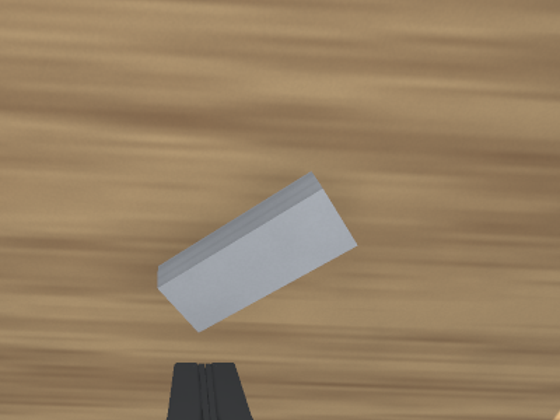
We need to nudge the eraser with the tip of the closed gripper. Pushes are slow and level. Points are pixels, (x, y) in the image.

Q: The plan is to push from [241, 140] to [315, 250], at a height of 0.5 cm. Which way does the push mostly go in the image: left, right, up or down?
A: down

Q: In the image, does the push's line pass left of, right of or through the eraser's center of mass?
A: Right of it

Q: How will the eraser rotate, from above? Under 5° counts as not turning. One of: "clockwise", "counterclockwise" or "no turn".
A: clockwise
